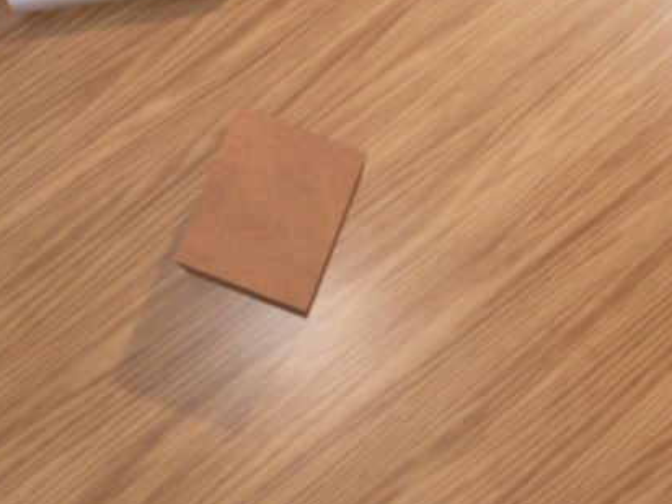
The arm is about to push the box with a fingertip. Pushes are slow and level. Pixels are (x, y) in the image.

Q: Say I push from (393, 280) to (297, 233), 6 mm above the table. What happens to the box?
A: It slides along with almost no turn.
